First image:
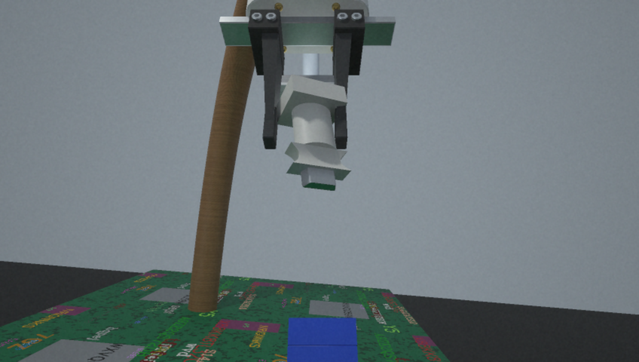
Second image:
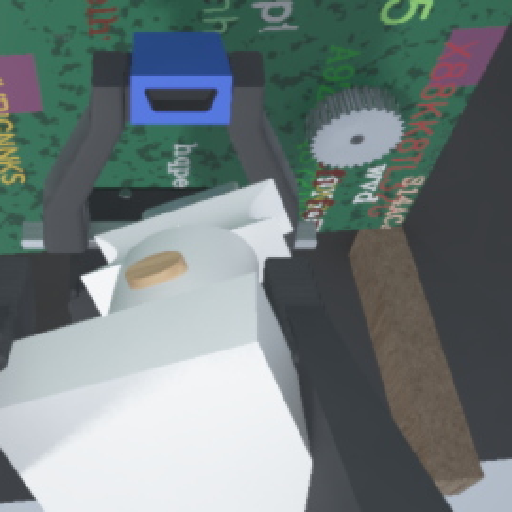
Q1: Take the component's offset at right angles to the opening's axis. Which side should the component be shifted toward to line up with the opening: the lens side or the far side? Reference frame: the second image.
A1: the far side

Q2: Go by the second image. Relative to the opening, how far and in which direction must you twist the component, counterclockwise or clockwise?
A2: Twist it 23.8° clockwise.

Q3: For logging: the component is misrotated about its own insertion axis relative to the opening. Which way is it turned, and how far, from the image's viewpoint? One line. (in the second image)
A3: counterclockwise 23.8 degrees

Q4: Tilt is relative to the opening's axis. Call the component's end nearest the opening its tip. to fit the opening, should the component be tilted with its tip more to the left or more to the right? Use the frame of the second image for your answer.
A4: left

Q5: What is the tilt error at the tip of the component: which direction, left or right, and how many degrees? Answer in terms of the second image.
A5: Right, 6.6°
